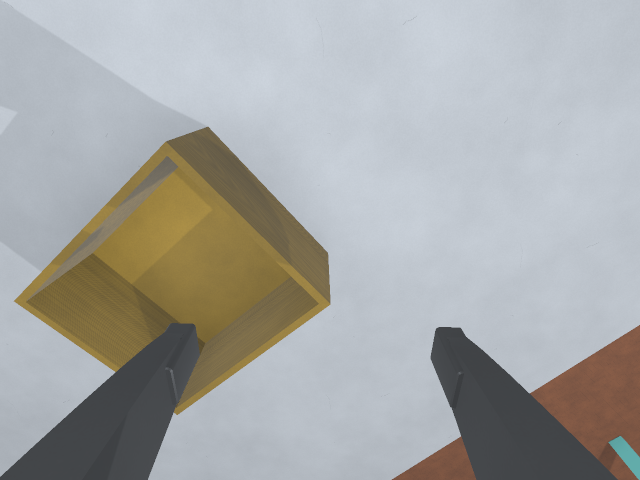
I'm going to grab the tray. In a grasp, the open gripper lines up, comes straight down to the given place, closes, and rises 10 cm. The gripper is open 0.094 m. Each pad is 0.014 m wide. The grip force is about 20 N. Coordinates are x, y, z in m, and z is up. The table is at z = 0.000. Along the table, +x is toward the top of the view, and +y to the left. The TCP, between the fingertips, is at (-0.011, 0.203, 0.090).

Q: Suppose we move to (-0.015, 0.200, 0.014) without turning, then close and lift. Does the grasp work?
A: Yes

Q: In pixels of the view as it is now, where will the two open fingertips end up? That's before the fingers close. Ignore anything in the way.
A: (245, 262) and (400, 265)
